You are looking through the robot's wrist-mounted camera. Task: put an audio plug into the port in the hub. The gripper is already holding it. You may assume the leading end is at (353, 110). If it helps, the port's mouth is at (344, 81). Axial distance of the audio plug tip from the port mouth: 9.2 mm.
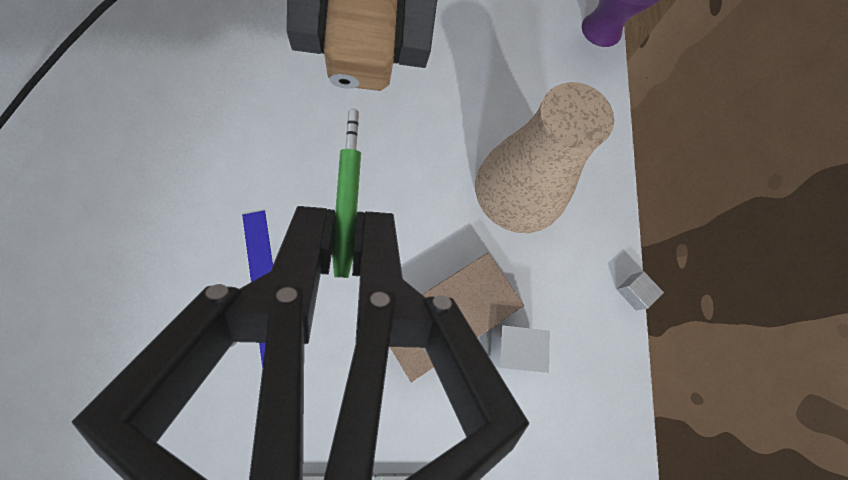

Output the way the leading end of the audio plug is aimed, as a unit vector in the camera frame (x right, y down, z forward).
[0.05, -0.99, 0.11]

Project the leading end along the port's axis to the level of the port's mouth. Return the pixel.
(355, 83)

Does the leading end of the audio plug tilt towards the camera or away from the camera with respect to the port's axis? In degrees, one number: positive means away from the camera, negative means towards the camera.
0

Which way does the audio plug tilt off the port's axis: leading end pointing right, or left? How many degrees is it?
0°

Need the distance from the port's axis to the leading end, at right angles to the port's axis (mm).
4 mm
